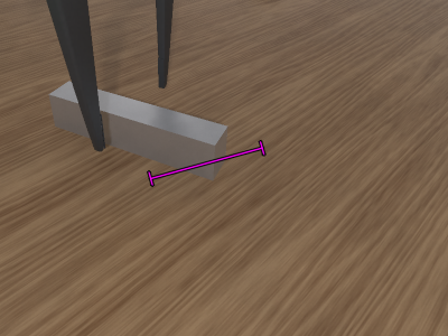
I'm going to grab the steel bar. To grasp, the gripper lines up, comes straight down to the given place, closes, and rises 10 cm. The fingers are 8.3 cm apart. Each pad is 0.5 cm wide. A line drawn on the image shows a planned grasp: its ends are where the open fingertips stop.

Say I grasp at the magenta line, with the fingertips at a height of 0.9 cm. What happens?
It slips out as the fingers close.
